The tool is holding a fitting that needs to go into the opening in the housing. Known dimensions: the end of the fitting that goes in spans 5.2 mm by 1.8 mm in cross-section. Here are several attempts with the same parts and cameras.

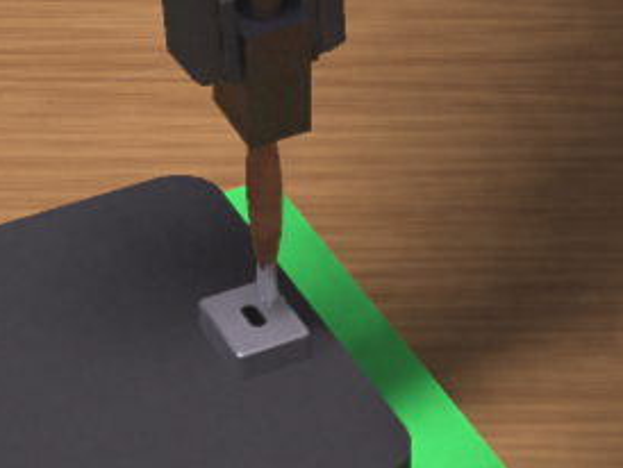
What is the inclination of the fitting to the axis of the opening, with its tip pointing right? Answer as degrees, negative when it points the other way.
-1
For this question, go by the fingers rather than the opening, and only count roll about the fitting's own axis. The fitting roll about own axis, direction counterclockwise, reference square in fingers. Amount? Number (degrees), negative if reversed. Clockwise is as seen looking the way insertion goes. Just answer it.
0
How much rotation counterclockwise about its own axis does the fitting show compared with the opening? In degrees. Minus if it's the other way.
0
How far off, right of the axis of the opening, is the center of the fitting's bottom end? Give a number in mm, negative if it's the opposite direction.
2
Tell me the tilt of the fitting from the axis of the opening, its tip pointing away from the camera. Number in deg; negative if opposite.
4
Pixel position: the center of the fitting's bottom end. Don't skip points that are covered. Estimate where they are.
(267, 301)
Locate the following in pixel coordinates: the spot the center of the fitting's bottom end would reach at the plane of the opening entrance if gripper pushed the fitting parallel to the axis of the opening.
(268, 310)
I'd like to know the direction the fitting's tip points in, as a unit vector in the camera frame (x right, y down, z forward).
[-0.02, 0.66, 0.75]
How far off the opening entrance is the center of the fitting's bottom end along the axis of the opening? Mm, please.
2 mm

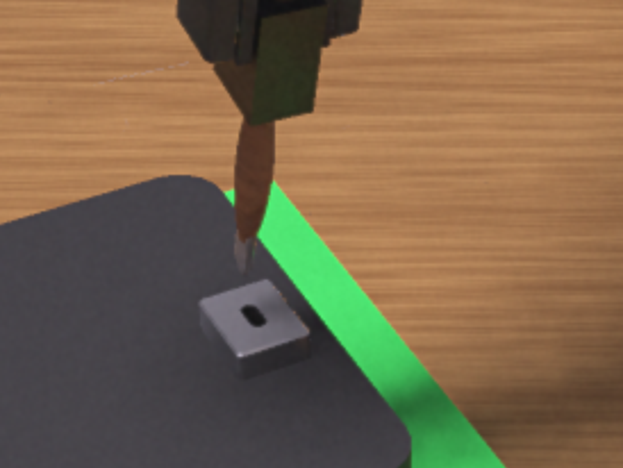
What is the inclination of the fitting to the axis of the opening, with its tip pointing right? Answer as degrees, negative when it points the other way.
-8
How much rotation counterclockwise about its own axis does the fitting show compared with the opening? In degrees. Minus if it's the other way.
0
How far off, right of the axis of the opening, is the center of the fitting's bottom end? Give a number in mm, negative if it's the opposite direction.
-1
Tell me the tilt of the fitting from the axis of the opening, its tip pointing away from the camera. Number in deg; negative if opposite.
7
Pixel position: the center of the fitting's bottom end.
(242, 271)
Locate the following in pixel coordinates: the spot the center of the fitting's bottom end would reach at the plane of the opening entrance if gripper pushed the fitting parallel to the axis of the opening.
(245, 317)
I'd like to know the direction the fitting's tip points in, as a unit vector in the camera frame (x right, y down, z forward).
[-0.14, 0.61, 0.78]
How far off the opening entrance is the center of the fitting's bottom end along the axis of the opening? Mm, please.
10 mm

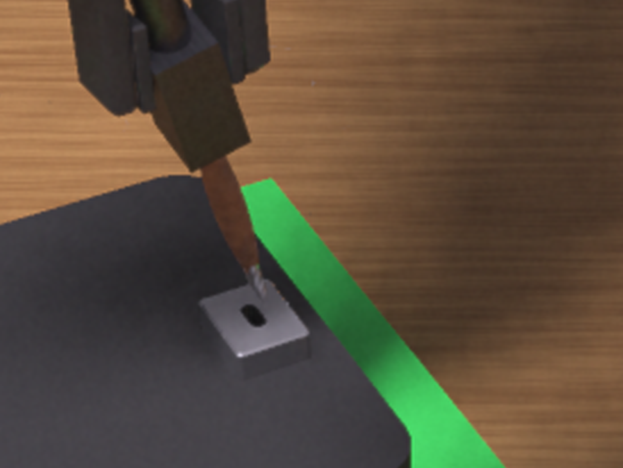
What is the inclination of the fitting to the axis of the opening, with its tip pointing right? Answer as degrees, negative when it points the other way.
11
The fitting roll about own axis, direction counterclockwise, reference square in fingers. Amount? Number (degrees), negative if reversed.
-3
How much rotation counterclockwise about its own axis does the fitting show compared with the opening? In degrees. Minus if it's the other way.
0
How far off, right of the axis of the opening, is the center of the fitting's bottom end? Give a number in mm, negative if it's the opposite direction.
2
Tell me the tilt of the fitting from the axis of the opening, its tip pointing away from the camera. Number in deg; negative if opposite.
8
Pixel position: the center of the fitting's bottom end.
(262, 298)
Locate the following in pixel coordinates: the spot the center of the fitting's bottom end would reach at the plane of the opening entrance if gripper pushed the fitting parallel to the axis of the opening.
(262, 305)
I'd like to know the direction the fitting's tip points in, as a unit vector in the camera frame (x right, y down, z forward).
[0.19, 0.57, 0.80]
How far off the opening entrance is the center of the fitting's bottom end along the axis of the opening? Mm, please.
1 mm

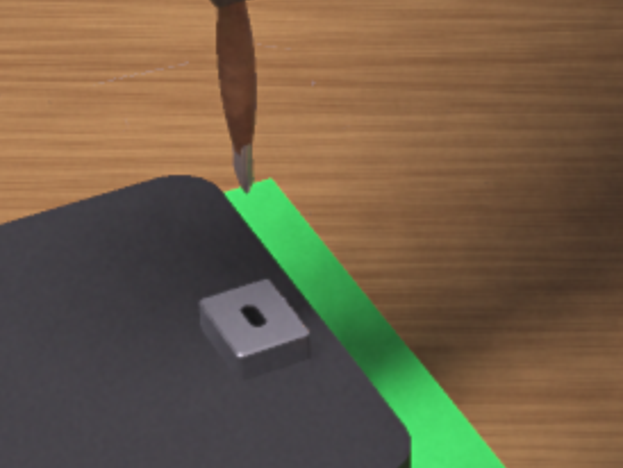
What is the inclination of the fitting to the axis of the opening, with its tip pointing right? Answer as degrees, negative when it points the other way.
0
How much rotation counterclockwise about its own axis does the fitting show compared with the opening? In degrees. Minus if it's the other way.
0
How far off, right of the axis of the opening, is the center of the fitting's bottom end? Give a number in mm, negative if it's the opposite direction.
0
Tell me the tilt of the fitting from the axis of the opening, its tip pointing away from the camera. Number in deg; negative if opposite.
0
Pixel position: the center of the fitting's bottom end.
(245, 189)
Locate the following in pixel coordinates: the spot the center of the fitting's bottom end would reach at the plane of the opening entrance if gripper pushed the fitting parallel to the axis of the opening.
(253, 315)
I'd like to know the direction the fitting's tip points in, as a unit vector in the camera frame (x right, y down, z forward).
[0.00, 0.71, 0.71]
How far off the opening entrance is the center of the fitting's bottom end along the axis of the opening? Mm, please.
26 mm

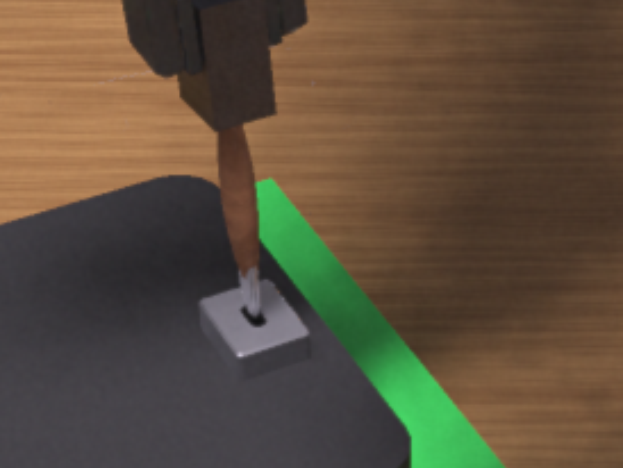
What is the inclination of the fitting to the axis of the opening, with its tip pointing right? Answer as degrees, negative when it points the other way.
3
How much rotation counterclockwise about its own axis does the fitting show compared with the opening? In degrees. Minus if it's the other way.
0
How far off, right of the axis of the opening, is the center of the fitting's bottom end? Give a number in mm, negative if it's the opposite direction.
0
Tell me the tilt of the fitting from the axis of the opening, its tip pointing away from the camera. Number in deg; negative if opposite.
-7
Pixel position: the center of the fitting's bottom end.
(253, 313)
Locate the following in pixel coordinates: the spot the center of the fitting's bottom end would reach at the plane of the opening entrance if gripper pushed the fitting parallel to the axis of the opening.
(253, 315)
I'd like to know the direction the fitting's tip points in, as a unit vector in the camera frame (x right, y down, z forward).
[0.06, 0.78, 0.63]
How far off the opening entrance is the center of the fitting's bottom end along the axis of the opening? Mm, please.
0 mm

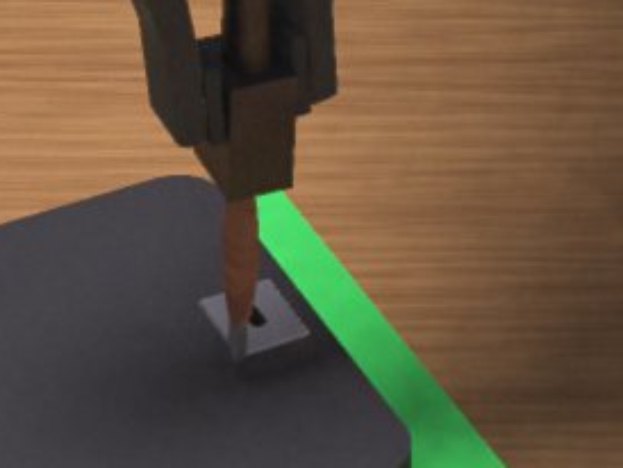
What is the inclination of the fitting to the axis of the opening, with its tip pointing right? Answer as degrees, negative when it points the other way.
-5
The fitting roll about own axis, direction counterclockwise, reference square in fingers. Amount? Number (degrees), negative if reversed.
-1
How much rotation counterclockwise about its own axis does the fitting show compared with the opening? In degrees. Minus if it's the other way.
-1
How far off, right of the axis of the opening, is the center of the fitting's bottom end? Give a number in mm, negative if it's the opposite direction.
-3
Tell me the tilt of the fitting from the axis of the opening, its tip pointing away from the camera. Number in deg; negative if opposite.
2
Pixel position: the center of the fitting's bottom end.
(237, 359)
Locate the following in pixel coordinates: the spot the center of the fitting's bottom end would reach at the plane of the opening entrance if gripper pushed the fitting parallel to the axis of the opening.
(237, 360)
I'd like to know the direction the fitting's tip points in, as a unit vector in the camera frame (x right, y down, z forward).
[-0.08, 0.68, 0.73]
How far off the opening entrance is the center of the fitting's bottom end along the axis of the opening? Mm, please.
0 mm

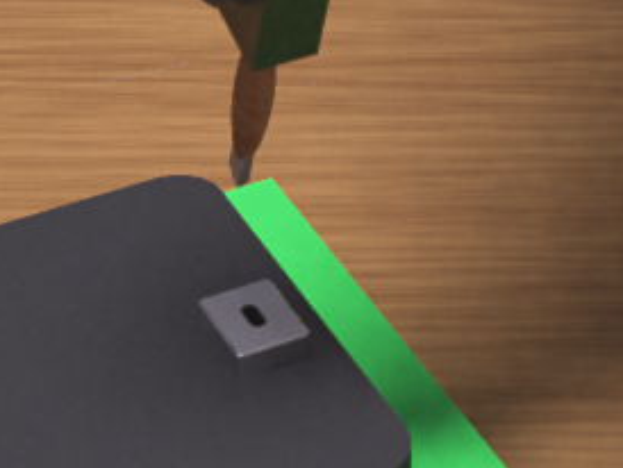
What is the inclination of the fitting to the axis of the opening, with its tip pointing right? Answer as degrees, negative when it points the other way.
-9
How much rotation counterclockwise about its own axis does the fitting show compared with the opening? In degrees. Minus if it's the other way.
0
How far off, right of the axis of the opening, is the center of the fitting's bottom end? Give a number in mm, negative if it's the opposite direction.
-1
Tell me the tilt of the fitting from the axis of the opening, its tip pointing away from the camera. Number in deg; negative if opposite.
19
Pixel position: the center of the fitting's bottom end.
(237, 182)
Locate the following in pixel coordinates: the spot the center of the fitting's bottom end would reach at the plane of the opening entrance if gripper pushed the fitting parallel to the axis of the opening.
(246, 317)
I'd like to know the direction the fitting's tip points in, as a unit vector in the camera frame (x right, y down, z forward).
[-0.17, 0.44, 0.88]
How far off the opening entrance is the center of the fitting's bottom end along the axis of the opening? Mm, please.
27 mm

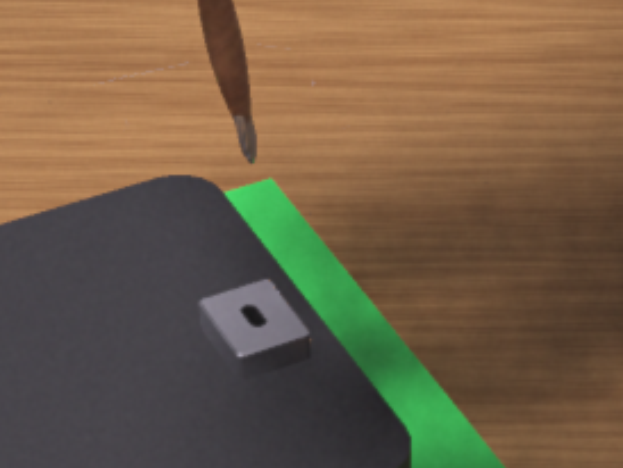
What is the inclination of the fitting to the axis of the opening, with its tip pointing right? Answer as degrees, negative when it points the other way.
8
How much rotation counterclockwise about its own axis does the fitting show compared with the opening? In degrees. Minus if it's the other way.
-36
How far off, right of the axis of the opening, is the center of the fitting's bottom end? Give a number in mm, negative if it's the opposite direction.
2
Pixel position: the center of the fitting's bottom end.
(253, 159)
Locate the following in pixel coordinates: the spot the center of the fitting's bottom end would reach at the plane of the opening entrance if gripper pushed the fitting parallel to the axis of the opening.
(262, 305)
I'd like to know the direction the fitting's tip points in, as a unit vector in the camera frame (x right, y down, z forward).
[0.15, 0.70, 0.70]
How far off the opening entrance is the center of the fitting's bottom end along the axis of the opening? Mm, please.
29 mm
